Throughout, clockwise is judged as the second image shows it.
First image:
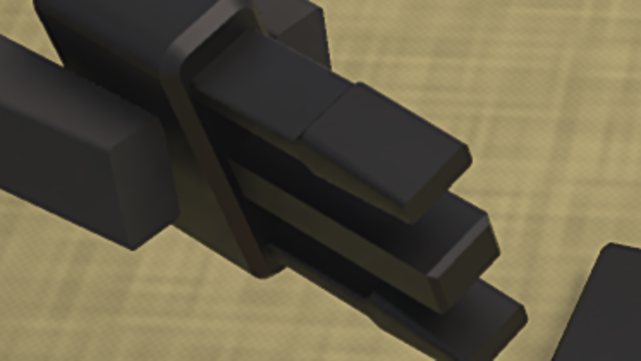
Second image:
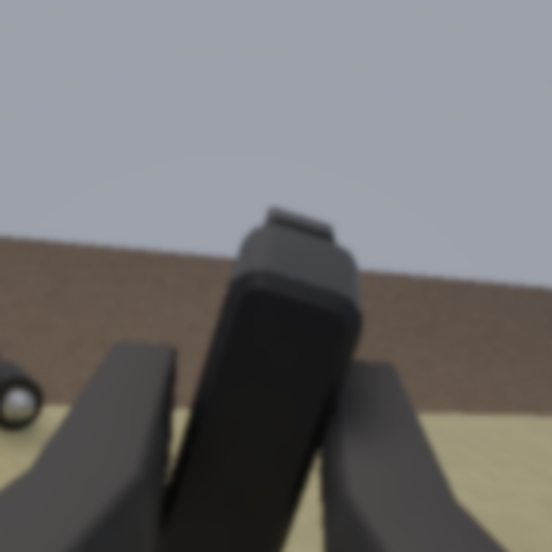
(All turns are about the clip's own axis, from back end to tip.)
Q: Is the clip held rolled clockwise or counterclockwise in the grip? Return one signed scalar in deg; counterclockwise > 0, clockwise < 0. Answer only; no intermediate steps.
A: -13

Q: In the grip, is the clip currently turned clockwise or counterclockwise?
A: Clockwise
